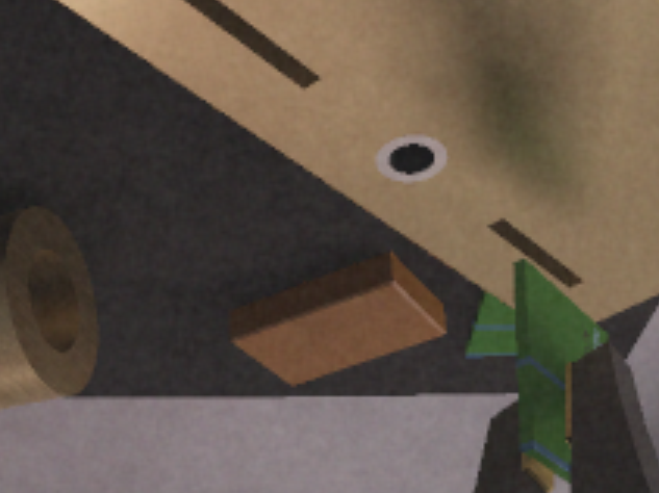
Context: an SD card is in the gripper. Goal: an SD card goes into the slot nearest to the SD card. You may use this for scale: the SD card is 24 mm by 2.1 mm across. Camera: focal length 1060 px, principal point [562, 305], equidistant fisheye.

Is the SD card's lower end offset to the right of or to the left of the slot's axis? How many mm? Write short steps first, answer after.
Leading end at [562, 298], slot at [538, 255]
Gap along the axis ≈ 11.2 mm
Pushed straight in, it lands at [551, 240]
Its miss has a component of 15.4 px to the right
Scale that way ≈ 6.17 px/mm
Offset = 15.4 / 6.17 = 2.5 mm
Answer: 2.5 mm right
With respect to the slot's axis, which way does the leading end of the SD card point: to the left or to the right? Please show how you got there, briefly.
Leading end at [562, 298]
10 mm back along its center line: [566, 352]
If it were straight, that would be at [572, 354]
The difference has a component of 6.1 px to the left
At about 6.66 px/mm, that's 6.1 / 6.66 = 0.9 mm
Its tail end leans asin(0.9 / 10) = 5° that way, so its leading end points to the right
Answer: Right
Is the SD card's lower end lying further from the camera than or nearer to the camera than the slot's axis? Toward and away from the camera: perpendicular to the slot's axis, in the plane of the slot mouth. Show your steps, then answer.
Leading end at [562, 298], slot at [538, 255]
Gap along the axis ≈ 11.2 mm
Pushed straight in, it lands at [551, 240]
Its miss has a component of 11.7 px nearer to the camera
Scale that way ≈ 3.48 px/mm
Offset = 11.7 / 3.48 = 3.4 mm
Answer: Nearer
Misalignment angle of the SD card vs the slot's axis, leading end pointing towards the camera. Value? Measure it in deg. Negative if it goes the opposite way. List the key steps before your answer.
If it were straight, the SD card would be seen about 59° from end-on
It's seen about 53° from end-on
Its tail end leans 59 - 53 = 6° nearer to the camera, so its leading end points further from the camera
Answer: -6
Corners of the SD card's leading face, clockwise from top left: [512, 262], [524, 256], [607, 332], [595, 336]
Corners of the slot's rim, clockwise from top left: [486, 226], [502, 218], [584, 281], [569, 288]
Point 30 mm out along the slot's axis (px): [567, 419]
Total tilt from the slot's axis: 8 deg
